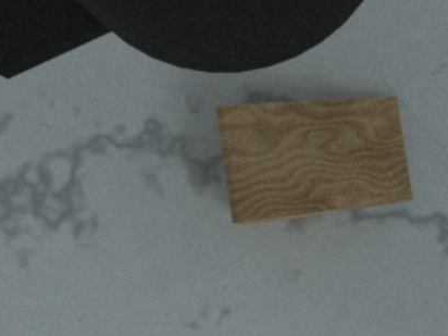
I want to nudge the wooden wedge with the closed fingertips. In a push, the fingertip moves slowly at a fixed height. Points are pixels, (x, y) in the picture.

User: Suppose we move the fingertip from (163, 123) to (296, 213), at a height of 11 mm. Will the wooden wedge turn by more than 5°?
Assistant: Yes
